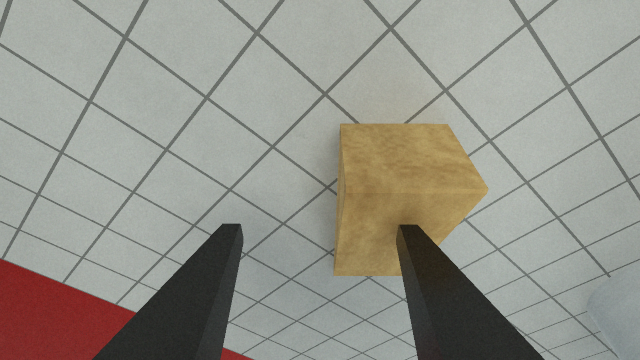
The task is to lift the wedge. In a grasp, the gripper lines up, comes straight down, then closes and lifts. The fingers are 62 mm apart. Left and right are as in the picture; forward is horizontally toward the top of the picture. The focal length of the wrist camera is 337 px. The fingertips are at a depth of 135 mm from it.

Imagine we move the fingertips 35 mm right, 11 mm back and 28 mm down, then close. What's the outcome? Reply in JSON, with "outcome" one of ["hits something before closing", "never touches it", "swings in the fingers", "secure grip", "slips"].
{"outcome": "secure grip"}

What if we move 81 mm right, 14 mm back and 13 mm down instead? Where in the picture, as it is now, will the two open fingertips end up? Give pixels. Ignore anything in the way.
(429, 232) and (566, 232)

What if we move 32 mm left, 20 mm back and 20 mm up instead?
(157, 305) and (316, 306)

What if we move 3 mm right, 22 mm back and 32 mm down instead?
(265, 216) and (386, 217)
